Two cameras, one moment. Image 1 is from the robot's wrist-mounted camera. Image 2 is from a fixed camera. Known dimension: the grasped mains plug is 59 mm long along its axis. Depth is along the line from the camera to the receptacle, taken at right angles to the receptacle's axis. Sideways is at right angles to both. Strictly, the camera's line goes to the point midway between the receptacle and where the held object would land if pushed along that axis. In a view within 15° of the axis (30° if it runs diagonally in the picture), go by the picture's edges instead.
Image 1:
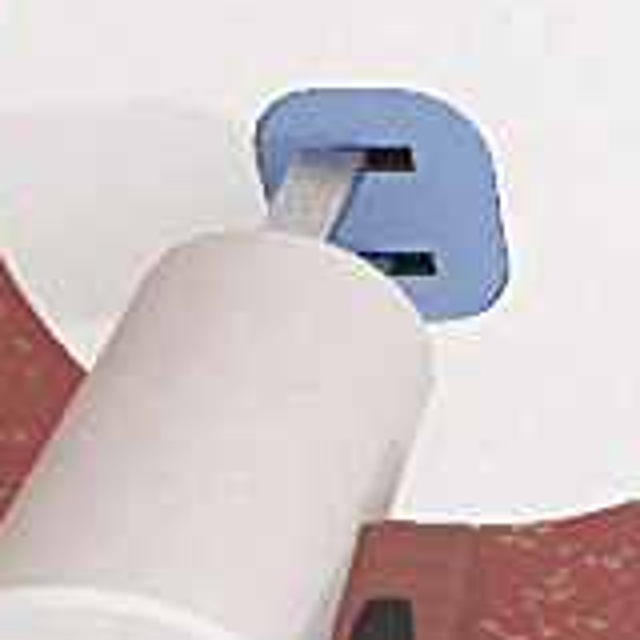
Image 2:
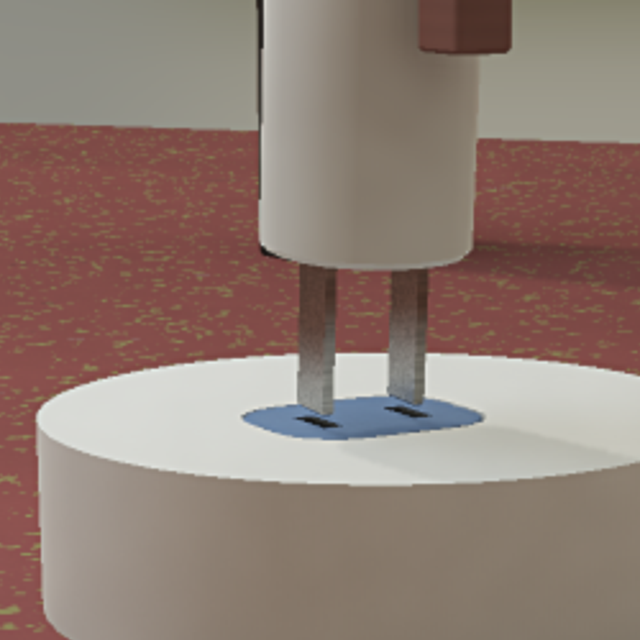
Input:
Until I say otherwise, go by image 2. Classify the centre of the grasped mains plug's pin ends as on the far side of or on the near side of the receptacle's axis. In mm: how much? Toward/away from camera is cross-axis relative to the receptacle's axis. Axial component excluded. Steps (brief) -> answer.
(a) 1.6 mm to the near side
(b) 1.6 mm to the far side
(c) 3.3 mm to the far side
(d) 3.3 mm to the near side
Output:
Image 2: tip at (360, 405), receptacle at (363, 416)
Image 1: tip at (350, 208), receptacle at (385, 213)
Let g be the gap along the axis, d the offset away from image 2's camera, and s the offset to the right in image 2
s ≈ -0.4 mm
In image 2 it looks 1.3 mm out along the axis: 0.98 g + 0.19 d = 1.3
In image 1 it looks -3.2 mm across the axis (right is positive): 0.99 d - 0.11 s = -3.2
Solving: g = 2.0 mm, d = -3.3 mm
Answer: d
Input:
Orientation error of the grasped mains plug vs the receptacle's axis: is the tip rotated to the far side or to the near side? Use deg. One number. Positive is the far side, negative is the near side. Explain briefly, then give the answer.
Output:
If it were straight, the grasped mains plug would be seen about 79° from end-on
It's seen about 76° from end-on
Its tail end leans 79 - 76 = 3° to the near side, so its tip points to the far side
Answer: +3
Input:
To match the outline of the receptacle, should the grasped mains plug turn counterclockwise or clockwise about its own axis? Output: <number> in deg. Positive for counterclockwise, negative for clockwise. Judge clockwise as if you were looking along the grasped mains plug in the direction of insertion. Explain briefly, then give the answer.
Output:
Across its tip, its midline runs from (309, 411) to (410, 400)
Matched to the receptacle, that would run from (309, 411) to (410, 400)
So it's rolled about 0°
Answer: 0
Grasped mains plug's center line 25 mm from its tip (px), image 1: (272, 381)
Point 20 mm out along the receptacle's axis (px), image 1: (343, 346)
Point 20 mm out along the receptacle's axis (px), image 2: (363, 253)
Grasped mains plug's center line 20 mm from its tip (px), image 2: (365, 241)
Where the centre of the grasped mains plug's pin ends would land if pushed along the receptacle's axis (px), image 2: (360, 422)
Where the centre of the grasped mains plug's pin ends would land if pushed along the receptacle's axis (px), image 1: (354, 196)
